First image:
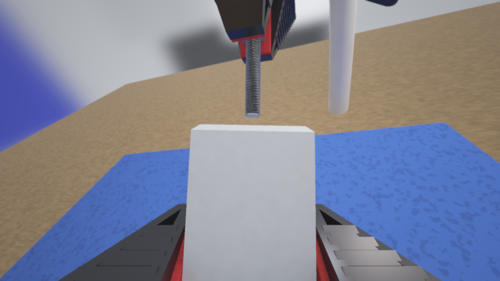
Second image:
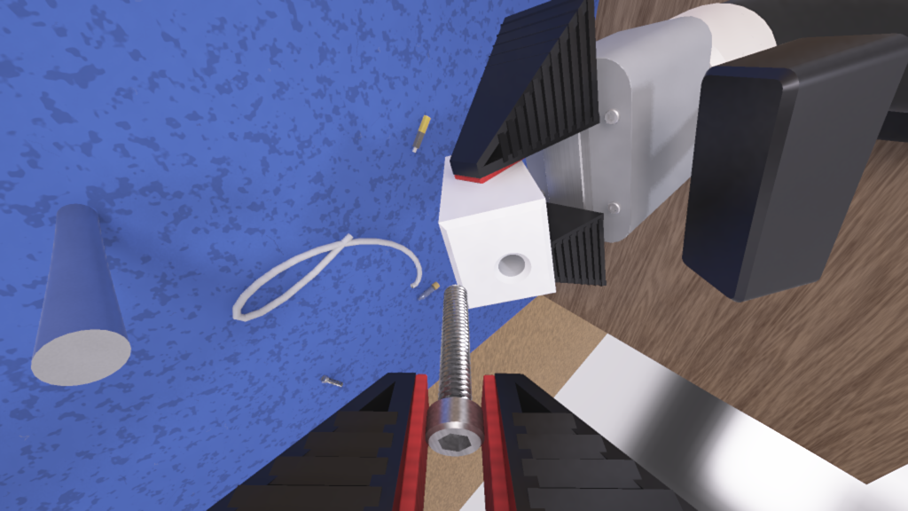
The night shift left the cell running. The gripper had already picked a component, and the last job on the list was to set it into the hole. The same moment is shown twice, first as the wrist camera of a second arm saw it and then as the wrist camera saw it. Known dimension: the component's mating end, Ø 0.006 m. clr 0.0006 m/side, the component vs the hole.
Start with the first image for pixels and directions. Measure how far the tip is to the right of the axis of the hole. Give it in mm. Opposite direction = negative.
2.5
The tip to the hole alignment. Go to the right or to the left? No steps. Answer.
left
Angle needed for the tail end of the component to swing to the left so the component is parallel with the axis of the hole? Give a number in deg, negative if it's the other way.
-0.8
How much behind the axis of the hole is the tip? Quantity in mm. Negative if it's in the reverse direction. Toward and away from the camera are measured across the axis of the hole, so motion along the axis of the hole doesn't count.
14.9
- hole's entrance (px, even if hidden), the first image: (244,130)
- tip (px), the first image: (252,116)
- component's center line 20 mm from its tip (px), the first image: (253,66)
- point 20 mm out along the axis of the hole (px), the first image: (246,66)
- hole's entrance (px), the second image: (512,268)
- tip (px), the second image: (455,293)
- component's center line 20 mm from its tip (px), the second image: (455,358)
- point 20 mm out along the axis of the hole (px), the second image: (526,321)
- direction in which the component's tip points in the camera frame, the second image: [0.01, -0.54, 0.84]
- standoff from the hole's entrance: 8.2 mm
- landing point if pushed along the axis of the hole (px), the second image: (455,274)
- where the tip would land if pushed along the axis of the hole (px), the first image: (252,137)
